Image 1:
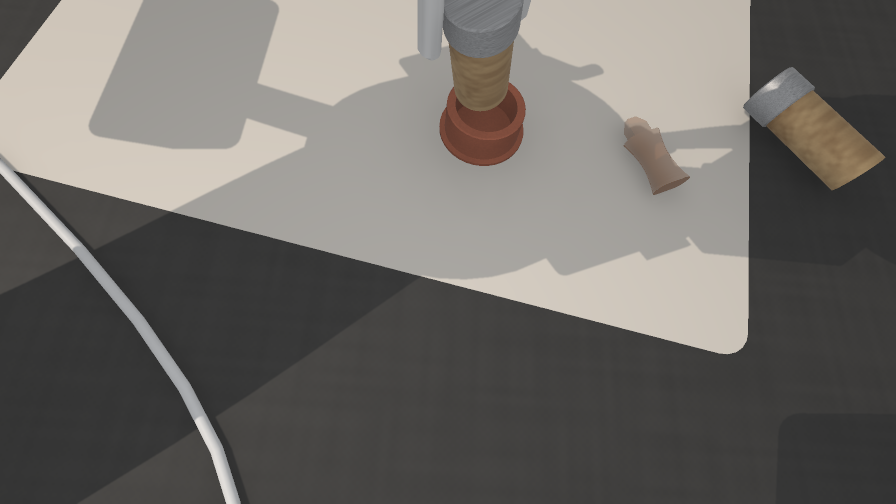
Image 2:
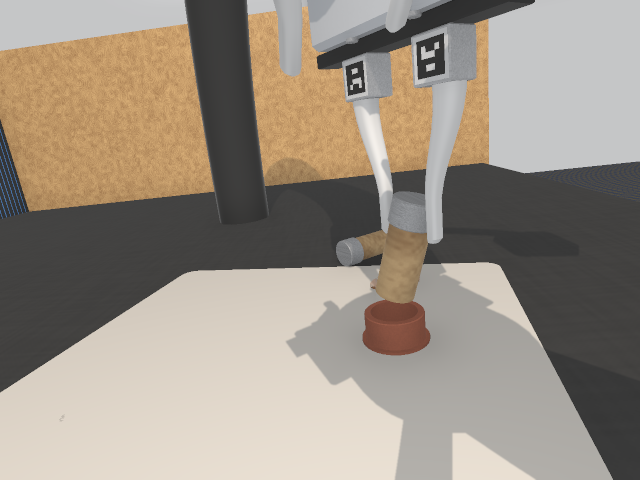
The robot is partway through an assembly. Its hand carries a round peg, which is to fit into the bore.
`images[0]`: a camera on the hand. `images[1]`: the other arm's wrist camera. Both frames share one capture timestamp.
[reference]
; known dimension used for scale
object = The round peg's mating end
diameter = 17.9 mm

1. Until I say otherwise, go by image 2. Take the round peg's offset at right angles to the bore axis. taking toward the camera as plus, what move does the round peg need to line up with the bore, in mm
-3 mm

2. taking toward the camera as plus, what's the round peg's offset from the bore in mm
+3 mm

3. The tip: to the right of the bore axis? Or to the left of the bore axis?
right

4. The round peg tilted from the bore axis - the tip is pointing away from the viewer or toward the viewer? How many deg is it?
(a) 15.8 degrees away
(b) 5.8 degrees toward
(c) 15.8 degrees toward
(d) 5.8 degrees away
d

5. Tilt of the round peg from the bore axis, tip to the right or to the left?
left

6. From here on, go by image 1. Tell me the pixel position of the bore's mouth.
[486, 105]

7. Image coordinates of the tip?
[481, 85]

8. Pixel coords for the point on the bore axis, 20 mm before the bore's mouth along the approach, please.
[496, 64]

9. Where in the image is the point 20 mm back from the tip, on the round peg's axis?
[481, 52]

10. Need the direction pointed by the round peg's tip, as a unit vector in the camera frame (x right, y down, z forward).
[0.07, 0.11, 0.99]

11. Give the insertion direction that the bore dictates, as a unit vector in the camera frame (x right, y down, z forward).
[-0.07, 0.34, 0.94]

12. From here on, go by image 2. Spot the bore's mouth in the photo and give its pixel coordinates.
[393, 310]

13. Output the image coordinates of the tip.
[394, 292]

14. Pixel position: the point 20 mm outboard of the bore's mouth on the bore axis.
[391, 271]

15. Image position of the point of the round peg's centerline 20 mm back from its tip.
[403, 253]

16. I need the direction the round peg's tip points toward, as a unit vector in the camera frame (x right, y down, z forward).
[-0.13, 0.91, 0.39]

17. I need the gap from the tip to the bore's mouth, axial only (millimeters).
11

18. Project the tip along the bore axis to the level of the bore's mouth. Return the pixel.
[396, 313]

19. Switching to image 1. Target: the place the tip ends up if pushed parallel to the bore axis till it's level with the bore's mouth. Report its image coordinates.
[476, 106]
